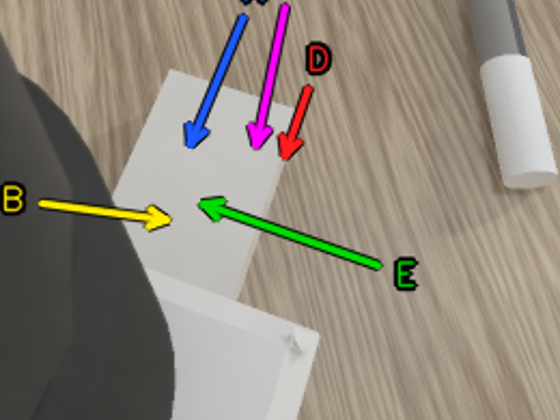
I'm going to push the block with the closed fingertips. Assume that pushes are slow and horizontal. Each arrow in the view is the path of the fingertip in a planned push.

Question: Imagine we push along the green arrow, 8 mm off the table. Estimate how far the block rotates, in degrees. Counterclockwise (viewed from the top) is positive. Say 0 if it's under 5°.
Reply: 0
